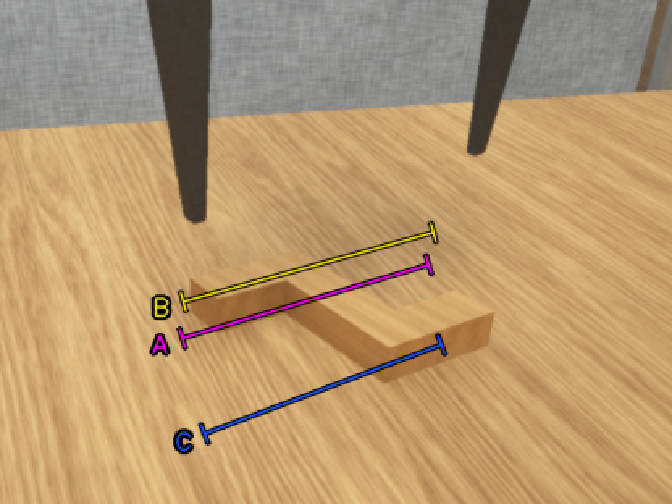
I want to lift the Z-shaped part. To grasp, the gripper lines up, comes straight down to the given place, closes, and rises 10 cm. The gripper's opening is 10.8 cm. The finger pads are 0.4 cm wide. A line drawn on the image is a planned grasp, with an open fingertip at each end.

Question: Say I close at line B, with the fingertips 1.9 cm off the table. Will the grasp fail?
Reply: Yes
